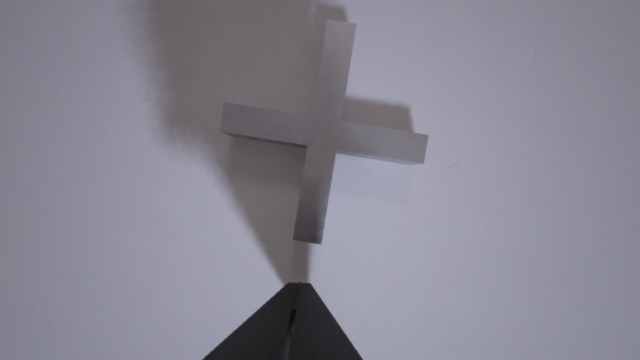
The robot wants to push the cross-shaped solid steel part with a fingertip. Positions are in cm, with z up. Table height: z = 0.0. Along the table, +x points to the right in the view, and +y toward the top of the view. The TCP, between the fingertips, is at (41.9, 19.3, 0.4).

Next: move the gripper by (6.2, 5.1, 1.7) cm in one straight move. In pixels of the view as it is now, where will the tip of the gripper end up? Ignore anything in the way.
(422, 210)

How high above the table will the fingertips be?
2.2 cm

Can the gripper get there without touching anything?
Yes.
